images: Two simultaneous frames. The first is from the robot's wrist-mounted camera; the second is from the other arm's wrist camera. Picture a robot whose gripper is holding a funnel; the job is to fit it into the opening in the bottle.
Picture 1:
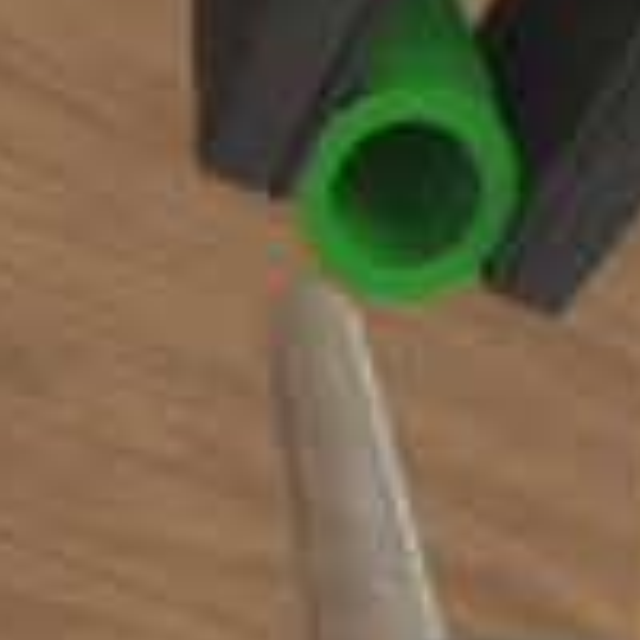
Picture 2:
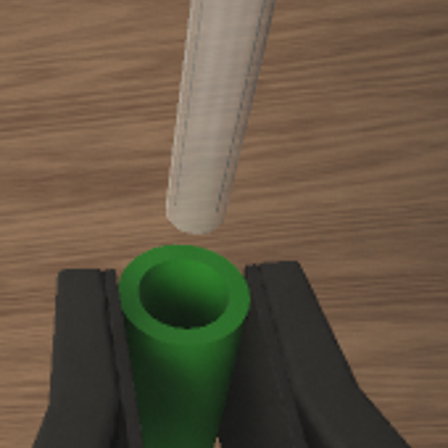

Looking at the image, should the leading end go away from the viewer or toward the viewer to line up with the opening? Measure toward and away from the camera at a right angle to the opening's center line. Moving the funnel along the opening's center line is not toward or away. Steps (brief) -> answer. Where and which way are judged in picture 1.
Picture 1: leading end at [306, 332], opening at [406, 195]
Picture 2: leading end at [195, 212], opening at [183, 293]
Let g be the gap along the axis, d the offset away from picture 1's camera, and s the offset to the right in picture 1
s ≈ -7.3 mm
In picture 1 it looks 5.4 mm out along the axis: 0.44 g + 0.9 d + 0.04 s = 5.4
In picture 2 it looks 8.0 mm out along the axis: 0.66 g + 0.43 d - 0.61 s = 8.0
Solving: g = 1.8 mm, d = 5.4 mm
Answer: toward
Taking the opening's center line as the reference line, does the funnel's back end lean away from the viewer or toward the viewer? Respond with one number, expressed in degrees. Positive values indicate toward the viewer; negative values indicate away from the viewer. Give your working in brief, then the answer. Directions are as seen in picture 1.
If it were straight, the funnel would be seen about 28° from end-on
It's seen about 28° from end-on
Its back end leans 28 - 28 = 0°
Answer: 0
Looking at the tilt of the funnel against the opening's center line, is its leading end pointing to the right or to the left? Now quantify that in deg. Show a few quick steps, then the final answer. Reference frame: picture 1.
Leading end at [306, 332]
30 mm back along its center line: [364, 610]
If it were straight, that would be at [363, 614]
The difference has a component of 1.0 px to the right
At about 19.72 px/mm, that's 1.0 / 19.72 = 0.1 mm
Its back end leans asin(0.1 / 30) = 0° that way
Answer: 0°
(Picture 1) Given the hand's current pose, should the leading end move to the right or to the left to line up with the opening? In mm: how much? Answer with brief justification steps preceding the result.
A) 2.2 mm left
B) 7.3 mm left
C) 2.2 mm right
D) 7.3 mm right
Leading end at [306, 332], opening at [406, 195]
Gap along the axis ≈ 1.7 mm
Pushed straight in, it lands at [303, 318]
Its miss has a component of 128.0 px to the left
Scale that way ≈ 17.51 px/mm
Offset = 128.0 / 17.51 = 7.3 mm
Answer: D
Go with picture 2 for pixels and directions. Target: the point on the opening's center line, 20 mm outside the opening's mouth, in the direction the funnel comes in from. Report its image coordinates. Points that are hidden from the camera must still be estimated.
[212, 131]
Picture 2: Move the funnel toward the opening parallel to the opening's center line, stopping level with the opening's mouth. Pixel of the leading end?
[193, 224]
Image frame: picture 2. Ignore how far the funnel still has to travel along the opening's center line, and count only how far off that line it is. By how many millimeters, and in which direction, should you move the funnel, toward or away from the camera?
9.1 mm toward the camera
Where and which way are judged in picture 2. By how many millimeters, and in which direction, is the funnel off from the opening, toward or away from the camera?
9.1 mm away from the camera
